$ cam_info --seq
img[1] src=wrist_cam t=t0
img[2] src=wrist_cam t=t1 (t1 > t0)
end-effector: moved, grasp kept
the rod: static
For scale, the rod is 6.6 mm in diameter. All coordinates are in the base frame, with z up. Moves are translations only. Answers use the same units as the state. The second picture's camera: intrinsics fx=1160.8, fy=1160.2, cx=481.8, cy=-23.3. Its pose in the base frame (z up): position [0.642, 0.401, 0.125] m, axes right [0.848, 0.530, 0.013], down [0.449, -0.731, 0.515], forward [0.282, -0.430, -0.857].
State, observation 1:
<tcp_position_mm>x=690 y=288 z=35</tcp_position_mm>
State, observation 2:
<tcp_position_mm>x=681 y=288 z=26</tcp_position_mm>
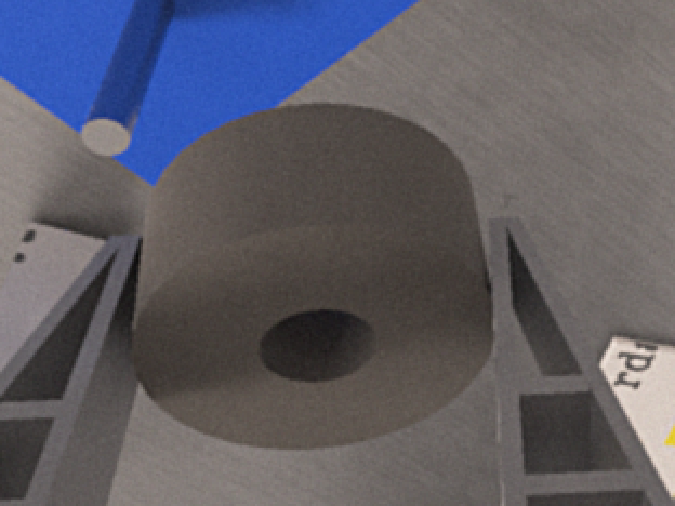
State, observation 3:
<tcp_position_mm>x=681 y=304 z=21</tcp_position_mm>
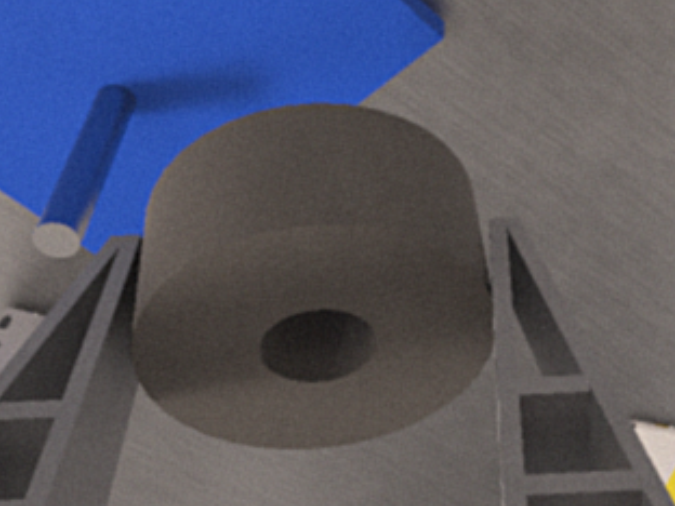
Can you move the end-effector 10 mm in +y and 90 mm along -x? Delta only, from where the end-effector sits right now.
x=-90 y=10 z=0

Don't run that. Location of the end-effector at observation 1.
x=690 y=288 z=35

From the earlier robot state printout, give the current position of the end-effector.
x=681 y=304 z=21
